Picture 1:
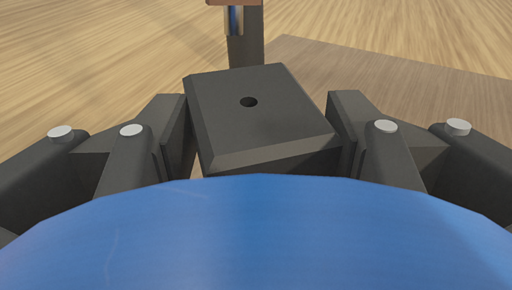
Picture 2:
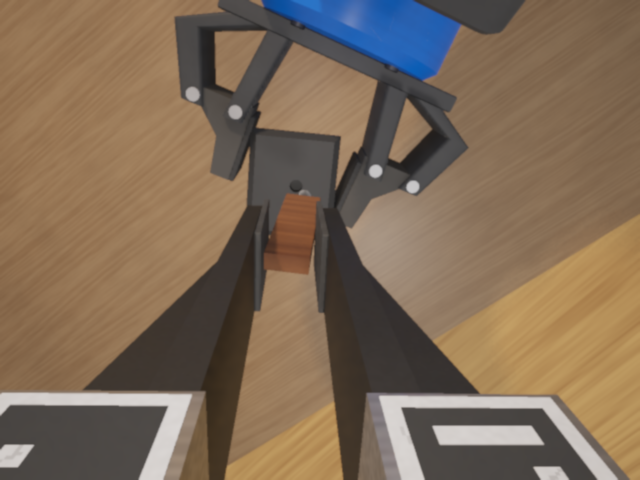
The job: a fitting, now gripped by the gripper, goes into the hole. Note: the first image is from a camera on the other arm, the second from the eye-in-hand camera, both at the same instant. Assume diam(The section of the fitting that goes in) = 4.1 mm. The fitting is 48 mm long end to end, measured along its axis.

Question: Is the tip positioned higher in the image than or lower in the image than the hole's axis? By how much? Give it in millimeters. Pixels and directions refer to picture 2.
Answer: Lower, 0.9 mm

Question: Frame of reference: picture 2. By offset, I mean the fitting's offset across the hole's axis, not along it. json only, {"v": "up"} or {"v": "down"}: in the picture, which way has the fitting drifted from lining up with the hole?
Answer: {"v": "down"}
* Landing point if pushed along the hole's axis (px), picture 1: [235, 102]
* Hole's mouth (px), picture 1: [248, 101]
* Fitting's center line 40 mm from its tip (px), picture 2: [290, 249]

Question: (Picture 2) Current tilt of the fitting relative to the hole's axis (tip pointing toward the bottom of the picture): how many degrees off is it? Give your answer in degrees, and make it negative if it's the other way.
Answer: -11

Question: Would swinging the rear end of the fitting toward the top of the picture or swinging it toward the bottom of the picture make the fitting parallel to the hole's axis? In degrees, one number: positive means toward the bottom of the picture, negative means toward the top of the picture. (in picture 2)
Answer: -11
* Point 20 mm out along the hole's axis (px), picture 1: [249, 24]
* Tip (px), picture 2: [304, 195]
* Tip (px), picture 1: [233, 34]
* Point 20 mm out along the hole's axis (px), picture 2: [294, 194]
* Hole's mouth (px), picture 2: [296, 186]
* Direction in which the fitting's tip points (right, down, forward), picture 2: [0.06, -0.42, 0.90]
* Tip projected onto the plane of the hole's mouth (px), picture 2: [305, 188]

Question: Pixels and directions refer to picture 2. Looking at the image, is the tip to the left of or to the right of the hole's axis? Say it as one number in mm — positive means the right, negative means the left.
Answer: 3.3

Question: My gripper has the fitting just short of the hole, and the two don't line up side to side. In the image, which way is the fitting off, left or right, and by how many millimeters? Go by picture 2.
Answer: Right, 3.3 mm
